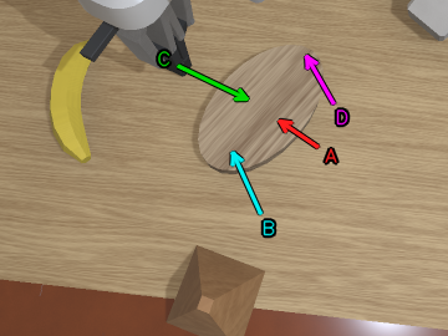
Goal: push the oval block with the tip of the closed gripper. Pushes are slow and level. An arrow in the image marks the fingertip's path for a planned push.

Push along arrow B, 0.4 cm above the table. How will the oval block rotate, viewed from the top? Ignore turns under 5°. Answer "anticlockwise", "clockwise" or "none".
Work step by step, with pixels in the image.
The push goes from [260, 213] to [233, 153].
In the image, it goes mostly up.
The center of mass is at [263, 107].
The push's line passes left of the center of mass.
Pushing up, left of the center of mass, turns it clockwise.
Answer: clockwise
